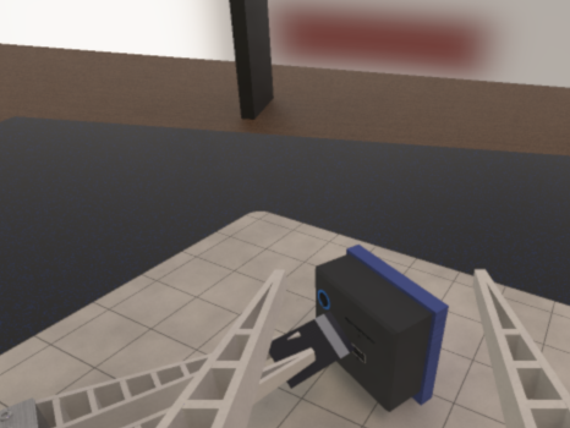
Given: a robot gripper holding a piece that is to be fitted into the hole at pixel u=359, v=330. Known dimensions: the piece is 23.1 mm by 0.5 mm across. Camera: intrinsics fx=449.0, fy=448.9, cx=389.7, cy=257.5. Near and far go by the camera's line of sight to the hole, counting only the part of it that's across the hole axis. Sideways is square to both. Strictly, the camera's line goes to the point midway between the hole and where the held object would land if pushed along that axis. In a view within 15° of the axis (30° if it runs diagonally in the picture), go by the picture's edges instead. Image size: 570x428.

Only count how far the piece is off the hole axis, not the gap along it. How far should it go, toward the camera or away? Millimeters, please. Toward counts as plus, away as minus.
-4.5 mm
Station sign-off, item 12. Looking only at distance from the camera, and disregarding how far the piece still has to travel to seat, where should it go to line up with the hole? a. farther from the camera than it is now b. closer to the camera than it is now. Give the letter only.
a
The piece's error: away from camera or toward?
Toward the camera.
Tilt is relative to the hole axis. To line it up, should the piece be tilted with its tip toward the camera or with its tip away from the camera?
Tilt it 7° with its tip toward the camera.
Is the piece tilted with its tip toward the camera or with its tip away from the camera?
It's tilted 7° with its tip away from the camera.
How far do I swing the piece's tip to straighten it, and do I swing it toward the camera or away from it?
7°, toward the camera
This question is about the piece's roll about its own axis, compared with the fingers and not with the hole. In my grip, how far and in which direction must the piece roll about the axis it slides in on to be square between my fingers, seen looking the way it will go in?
31° counterclockwise
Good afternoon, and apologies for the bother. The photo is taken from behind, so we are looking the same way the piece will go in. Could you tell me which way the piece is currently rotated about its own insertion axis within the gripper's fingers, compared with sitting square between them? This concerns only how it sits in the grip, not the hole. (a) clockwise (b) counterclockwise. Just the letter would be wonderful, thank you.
a
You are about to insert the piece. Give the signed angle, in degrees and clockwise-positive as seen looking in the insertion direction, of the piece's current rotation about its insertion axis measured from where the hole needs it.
+31°
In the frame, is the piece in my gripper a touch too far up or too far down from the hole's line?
up
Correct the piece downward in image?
Yes
